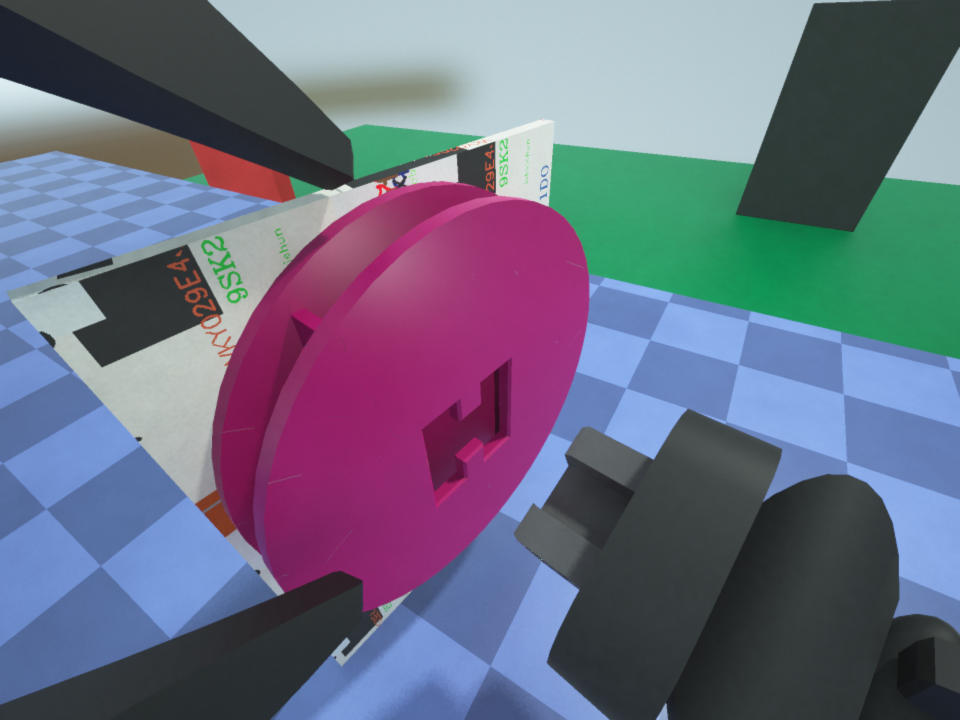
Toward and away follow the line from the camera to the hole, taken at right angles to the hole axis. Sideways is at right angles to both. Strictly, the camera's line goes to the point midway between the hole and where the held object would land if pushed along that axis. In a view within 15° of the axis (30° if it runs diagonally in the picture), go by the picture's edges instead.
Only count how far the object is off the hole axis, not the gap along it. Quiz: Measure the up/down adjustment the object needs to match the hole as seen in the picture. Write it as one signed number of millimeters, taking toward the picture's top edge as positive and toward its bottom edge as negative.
+1.3 mm
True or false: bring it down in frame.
False
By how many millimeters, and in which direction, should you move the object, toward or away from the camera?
2.4 mm away from the camera
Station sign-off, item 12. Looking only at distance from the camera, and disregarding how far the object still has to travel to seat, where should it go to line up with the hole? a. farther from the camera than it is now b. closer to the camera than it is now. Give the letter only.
a
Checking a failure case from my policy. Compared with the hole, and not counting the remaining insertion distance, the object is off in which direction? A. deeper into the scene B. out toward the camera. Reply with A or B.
B
